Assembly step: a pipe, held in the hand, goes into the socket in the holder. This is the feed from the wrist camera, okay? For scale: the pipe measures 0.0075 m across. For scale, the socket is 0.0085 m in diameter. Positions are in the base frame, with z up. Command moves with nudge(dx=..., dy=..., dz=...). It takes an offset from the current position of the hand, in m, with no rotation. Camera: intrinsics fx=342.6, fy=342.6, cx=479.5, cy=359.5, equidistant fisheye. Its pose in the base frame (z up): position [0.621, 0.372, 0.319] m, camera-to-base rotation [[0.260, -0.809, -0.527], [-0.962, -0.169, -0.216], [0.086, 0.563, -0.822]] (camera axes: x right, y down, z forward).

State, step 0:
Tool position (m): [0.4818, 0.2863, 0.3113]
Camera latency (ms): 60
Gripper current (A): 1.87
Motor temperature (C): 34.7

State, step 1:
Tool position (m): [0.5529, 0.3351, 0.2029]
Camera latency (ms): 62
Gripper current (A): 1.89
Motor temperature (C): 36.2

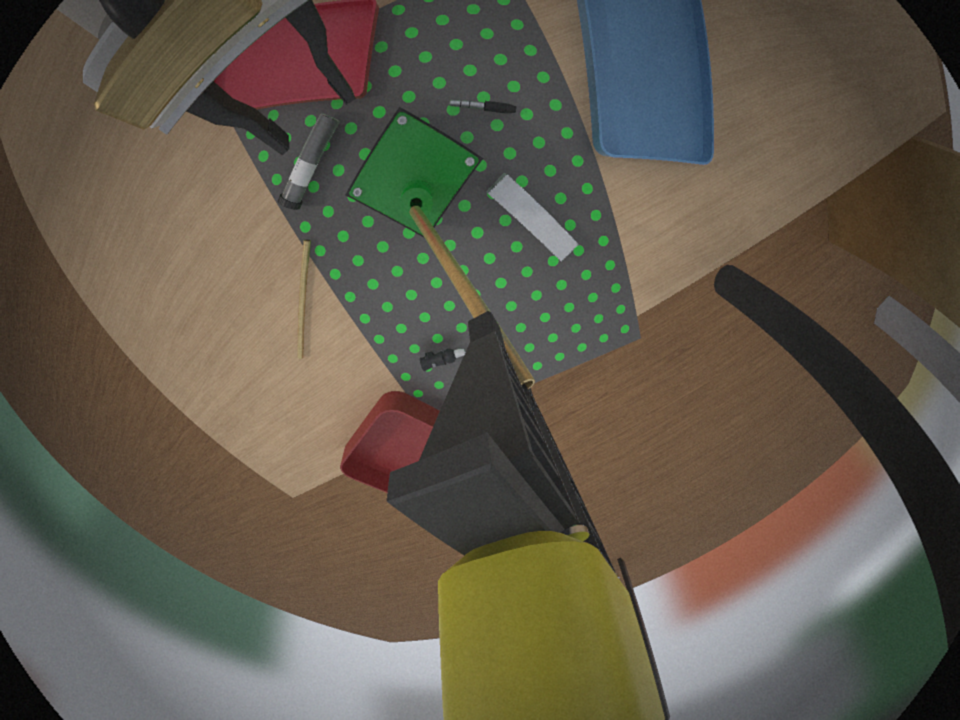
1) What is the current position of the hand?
[0.5529, 0.3351, 0.2029]
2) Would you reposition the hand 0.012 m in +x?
nudge(dx=0.0120, dy=0.0000, dz=0.0000)
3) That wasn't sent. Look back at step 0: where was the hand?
[0.4818, 0.2863, 0.3113]
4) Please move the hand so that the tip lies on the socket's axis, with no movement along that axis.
nudge(dx=0.0028, dy=0.0001, dz=0.0001)
